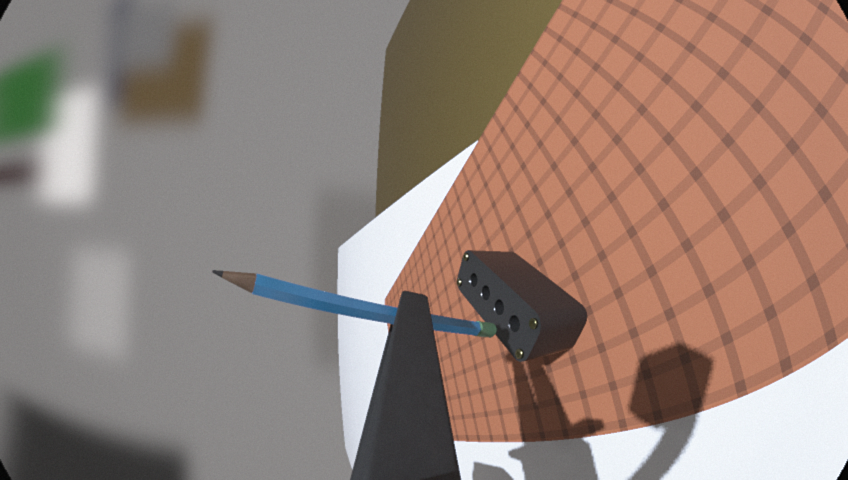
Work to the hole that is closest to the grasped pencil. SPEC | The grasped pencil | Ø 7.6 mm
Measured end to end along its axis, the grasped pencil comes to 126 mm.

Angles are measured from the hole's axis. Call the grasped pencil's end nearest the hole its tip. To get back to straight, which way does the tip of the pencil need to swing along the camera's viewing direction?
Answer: Toward the camera

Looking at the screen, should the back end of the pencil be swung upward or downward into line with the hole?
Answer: downward

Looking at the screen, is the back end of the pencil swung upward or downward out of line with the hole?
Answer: upward

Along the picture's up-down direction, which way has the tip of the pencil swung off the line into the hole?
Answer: Downward

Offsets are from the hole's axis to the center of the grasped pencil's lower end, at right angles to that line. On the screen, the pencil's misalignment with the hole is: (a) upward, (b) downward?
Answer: (b) downward

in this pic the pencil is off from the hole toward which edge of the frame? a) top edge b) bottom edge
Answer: b
